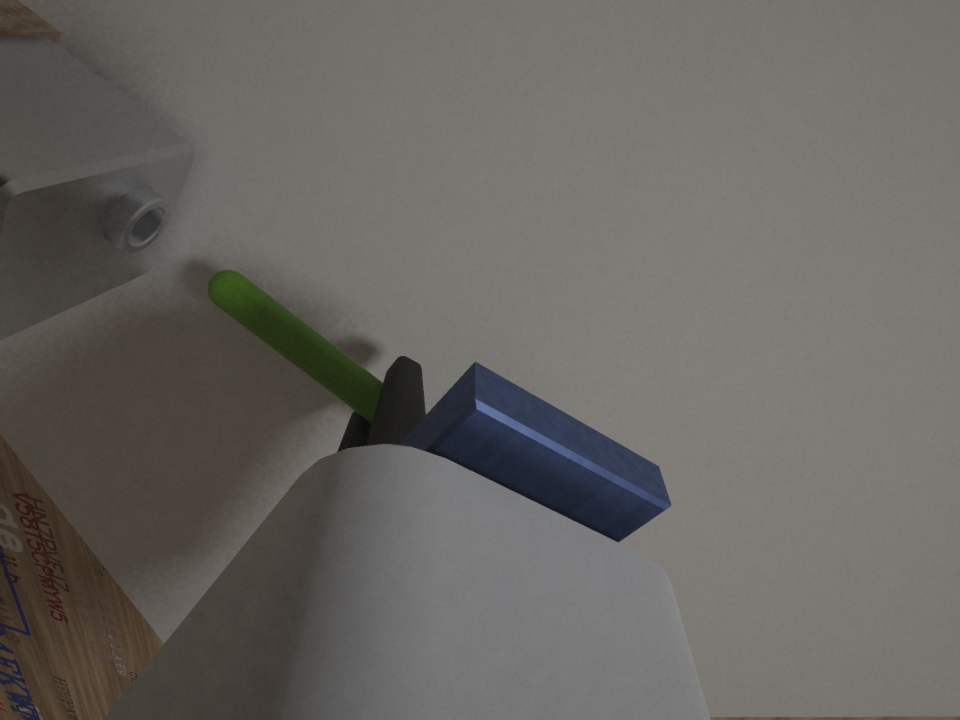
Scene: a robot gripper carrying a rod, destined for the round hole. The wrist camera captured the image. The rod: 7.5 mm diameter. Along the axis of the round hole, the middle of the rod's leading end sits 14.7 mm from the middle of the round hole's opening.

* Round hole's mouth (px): (147, 227)
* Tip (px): (213, 277)
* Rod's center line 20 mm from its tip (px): (301, 345)
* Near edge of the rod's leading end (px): (210, 275)
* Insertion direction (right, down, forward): [-0.80, -0.59, -0.09]
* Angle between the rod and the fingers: 74°
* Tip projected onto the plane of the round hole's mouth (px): (144, 228)
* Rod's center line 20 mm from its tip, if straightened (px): (302, 342)
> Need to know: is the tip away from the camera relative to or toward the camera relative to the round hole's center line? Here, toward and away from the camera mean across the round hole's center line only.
Toward
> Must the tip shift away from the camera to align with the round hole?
Yes
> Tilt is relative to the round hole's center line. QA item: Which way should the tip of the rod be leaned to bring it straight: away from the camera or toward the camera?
The tip should be leaned 2° away from the camera.
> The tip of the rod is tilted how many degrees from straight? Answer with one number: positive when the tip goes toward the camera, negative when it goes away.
+2°
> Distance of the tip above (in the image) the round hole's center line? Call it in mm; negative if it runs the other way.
-0.5
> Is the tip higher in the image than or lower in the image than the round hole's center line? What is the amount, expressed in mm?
Lower, 0.5 mm
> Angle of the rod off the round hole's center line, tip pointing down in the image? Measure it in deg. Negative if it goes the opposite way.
-2
